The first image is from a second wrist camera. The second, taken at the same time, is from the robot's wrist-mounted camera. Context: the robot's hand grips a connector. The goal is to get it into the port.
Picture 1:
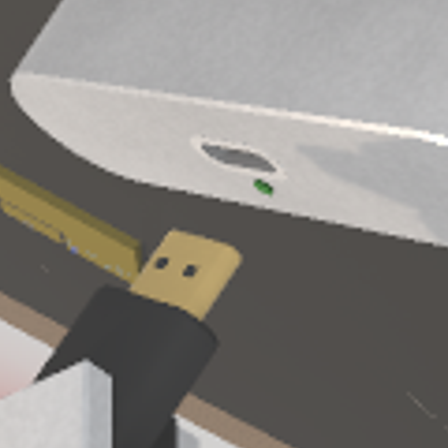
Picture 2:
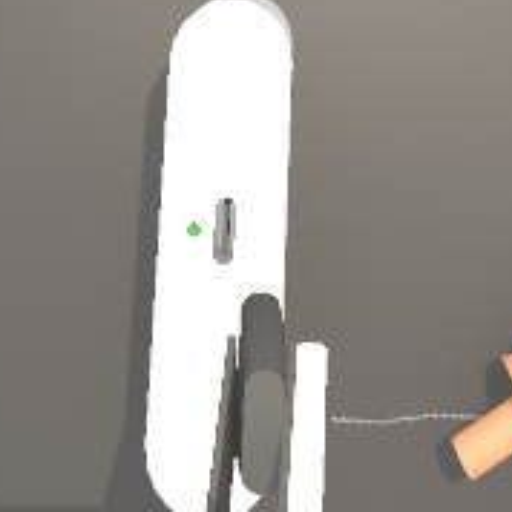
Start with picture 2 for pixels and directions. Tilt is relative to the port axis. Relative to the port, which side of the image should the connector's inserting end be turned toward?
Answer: Right
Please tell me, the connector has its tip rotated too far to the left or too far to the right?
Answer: Too far to the left.
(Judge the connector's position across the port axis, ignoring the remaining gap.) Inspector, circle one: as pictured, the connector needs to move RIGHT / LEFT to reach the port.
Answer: Left
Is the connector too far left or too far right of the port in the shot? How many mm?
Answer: Right, 7 mm
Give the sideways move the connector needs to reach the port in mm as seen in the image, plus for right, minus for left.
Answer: -7 mm
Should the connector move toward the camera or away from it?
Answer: toward
